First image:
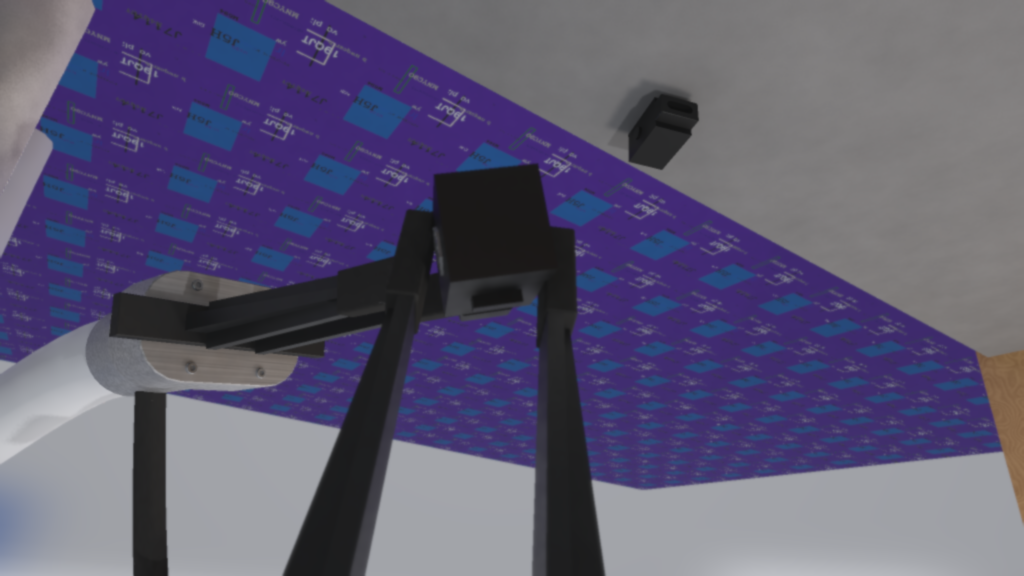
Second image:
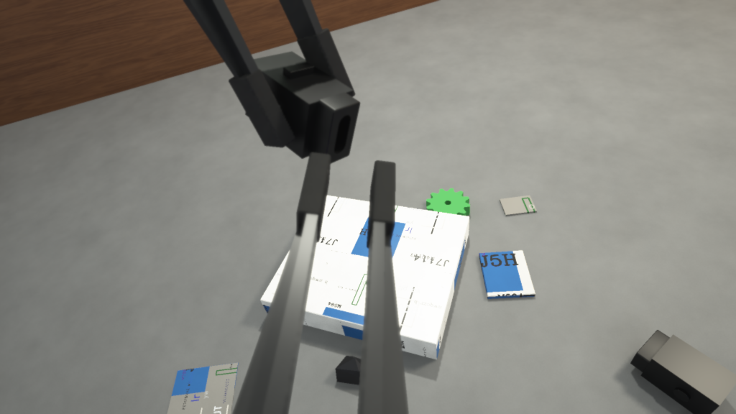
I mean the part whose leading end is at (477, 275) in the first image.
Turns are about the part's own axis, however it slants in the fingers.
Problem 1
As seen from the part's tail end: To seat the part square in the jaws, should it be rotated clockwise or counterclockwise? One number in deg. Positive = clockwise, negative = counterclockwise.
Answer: +15.7

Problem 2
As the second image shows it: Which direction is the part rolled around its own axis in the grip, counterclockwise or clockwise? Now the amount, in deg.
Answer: clockwise, 15.7 deg

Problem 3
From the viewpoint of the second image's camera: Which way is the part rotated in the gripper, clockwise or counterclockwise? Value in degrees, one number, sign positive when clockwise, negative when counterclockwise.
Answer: +15.7

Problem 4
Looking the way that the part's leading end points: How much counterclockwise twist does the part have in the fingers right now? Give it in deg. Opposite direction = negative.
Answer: +15.7
